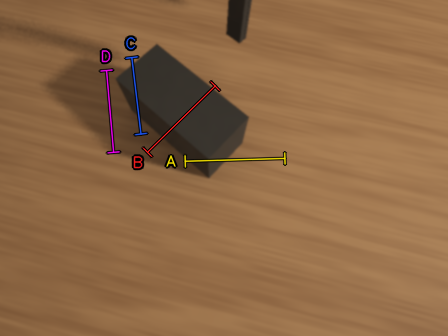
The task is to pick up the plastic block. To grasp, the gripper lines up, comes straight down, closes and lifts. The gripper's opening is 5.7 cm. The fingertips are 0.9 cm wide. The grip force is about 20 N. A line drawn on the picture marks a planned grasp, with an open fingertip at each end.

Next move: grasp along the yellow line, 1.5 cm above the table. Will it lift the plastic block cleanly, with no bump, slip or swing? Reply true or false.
false
